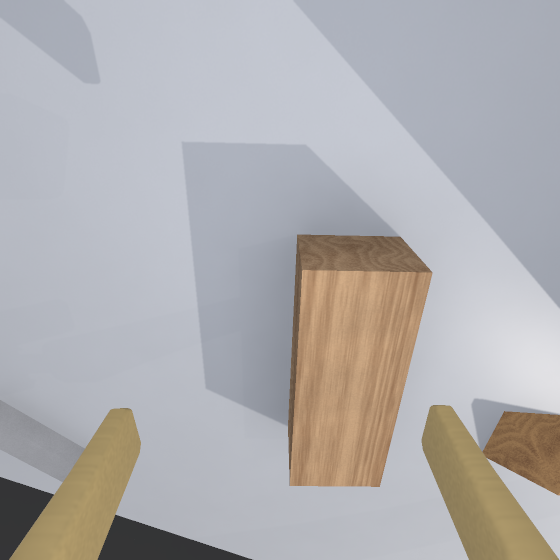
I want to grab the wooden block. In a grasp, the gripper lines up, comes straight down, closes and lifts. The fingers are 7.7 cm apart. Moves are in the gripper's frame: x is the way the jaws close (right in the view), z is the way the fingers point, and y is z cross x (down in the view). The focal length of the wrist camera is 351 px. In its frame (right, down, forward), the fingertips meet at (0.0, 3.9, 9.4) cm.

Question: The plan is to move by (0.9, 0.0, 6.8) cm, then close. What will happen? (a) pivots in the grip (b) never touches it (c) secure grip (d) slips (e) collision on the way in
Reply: e
